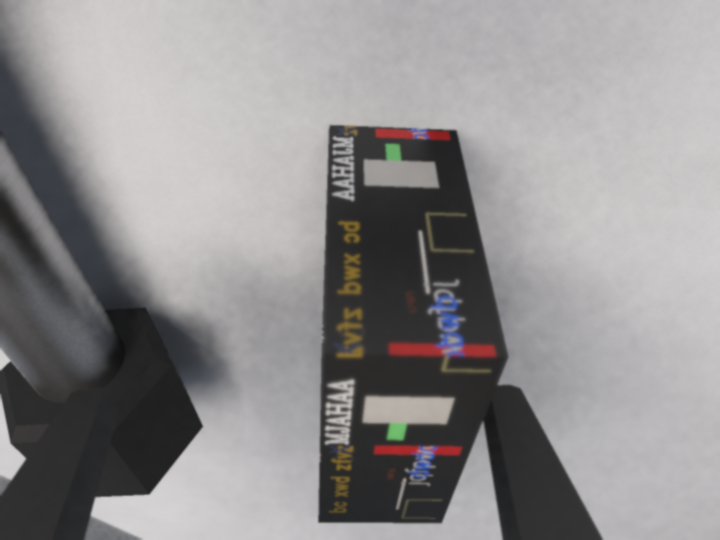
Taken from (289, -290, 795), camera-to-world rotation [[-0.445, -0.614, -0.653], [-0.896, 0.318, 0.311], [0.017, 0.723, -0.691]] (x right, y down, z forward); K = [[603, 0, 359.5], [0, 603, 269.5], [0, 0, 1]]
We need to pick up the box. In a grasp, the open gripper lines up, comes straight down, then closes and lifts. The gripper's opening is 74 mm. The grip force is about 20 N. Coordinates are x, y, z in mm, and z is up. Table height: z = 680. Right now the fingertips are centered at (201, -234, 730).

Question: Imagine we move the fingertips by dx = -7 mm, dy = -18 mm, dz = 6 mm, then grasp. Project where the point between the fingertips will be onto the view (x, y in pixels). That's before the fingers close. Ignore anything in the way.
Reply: (399, 420)

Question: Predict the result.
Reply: It's held firmly, and lifts cleanly.

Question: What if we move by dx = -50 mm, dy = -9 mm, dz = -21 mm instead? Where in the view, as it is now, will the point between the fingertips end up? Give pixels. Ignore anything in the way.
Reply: (426, 408)
